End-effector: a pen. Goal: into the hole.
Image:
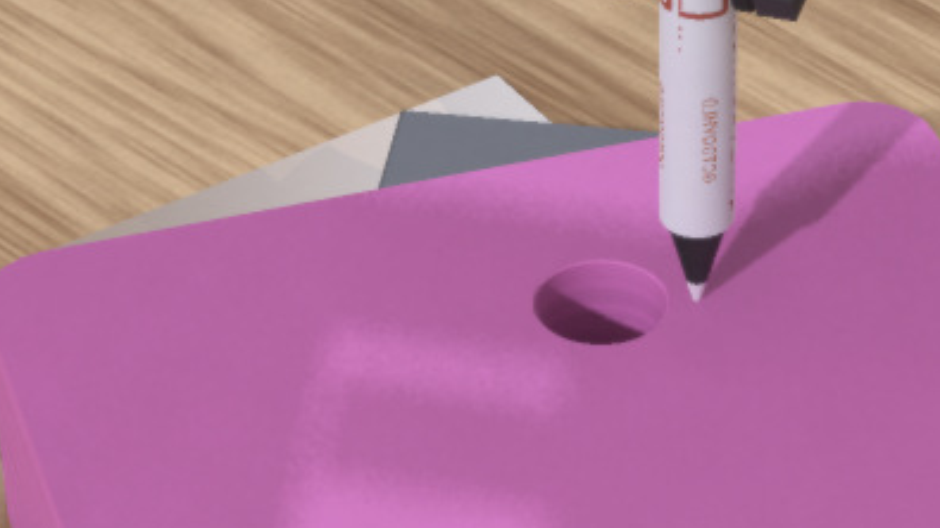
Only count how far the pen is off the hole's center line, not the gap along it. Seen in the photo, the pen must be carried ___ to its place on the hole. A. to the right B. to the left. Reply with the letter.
B

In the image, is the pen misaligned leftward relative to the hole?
No

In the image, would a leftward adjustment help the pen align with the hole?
Yes
